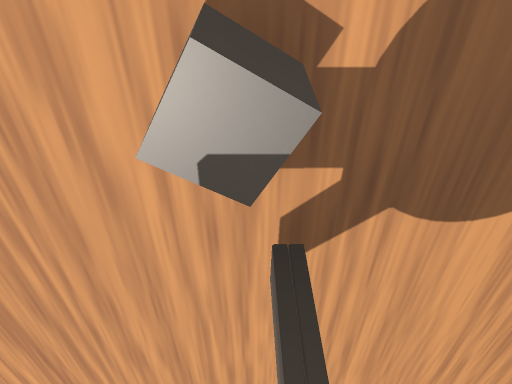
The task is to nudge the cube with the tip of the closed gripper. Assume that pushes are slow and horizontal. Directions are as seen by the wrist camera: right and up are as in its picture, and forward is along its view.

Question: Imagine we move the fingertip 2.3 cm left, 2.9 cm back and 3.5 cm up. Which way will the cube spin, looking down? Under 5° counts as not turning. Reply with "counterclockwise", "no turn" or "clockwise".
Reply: clockwise
